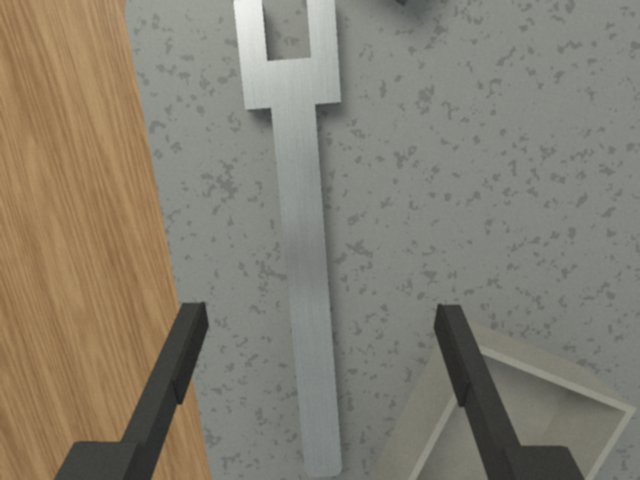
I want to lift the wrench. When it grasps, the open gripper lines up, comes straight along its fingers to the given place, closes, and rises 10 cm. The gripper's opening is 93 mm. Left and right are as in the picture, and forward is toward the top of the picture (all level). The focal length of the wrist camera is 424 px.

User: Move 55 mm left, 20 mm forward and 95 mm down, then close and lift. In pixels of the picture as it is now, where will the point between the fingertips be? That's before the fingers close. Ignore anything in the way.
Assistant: (232, 229)

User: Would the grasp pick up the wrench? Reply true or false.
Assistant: false

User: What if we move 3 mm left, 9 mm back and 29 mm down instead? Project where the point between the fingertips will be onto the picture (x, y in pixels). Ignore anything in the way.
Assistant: (314, 309)

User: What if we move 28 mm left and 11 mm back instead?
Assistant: (252, 339)
